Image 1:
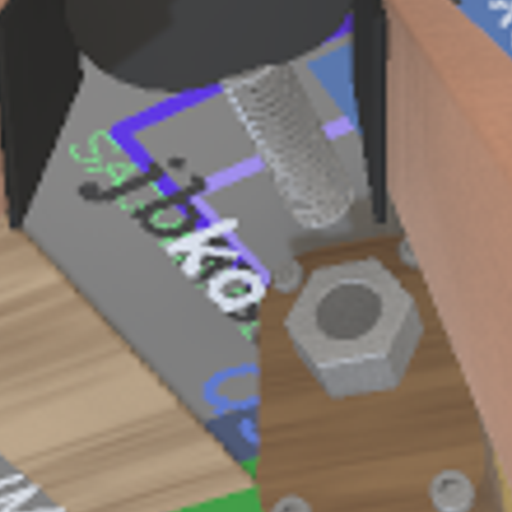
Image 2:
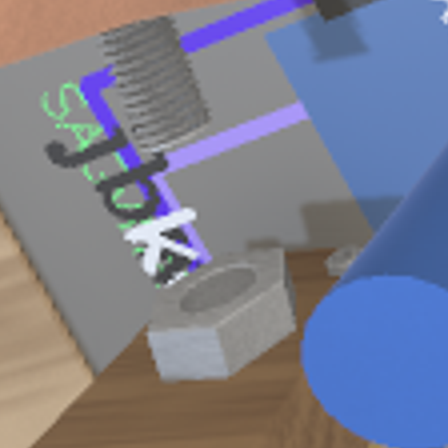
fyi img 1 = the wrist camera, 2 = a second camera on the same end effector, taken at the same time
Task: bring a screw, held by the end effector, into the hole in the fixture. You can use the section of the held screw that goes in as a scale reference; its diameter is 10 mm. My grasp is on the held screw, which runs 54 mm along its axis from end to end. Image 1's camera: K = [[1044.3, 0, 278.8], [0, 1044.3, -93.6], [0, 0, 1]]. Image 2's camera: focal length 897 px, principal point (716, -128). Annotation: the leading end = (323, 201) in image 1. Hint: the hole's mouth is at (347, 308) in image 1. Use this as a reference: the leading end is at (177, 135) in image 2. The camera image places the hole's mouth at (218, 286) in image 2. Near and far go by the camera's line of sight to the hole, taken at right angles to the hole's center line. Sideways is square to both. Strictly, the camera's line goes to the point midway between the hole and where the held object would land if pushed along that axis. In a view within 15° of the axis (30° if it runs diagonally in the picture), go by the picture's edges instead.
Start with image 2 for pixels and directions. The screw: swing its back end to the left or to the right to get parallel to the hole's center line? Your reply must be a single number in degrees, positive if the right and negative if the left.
4
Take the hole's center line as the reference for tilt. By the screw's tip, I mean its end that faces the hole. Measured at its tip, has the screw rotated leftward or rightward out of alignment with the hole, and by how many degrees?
Rightward, 4°
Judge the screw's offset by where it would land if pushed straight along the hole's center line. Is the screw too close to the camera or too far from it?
Too close
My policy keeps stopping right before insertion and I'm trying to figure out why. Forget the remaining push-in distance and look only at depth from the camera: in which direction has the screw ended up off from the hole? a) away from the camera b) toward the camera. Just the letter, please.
b
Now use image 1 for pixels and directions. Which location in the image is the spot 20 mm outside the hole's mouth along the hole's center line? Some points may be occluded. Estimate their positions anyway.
(316, 225)
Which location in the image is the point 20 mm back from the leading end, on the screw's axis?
(271, 104)
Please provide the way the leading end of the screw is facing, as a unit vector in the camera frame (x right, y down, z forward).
[0.37, 0.80, 0.47]
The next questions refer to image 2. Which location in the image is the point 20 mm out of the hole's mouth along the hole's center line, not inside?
(184, 172)
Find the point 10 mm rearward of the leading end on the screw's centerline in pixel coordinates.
(152, 73)
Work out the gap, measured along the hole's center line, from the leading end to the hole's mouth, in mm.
27 mm
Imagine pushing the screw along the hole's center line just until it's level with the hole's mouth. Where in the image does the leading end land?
(225, 296)
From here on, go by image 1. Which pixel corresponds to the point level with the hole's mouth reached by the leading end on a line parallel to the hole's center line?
(365, 318)
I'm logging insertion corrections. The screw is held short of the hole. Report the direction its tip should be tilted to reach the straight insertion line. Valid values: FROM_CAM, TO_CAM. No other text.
FROM_CAM
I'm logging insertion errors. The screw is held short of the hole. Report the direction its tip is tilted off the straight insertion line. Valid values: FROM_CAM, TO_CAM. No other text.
TO_CAM
